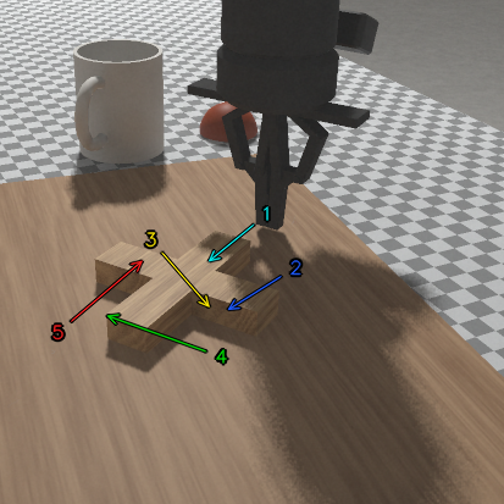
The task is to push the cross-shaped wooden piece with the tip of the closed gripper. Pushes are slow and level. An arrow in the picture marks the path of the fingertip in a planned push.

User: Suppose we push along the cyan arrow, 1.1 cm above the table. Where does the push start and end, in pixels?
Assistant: From [253, 224] to [209, 260]

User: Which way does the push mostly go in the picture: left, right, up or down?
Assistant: left

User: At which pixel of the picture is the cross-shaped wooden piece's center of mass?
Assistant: [184, 286]

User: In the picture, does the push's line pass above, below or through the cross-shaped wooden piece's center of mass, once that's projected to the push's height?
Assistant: Through it

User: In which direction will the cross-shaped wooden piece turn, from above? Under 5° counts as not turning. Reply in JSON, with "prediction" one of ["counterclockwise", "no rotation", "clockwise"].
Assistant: {"prediction": "no rotation"}
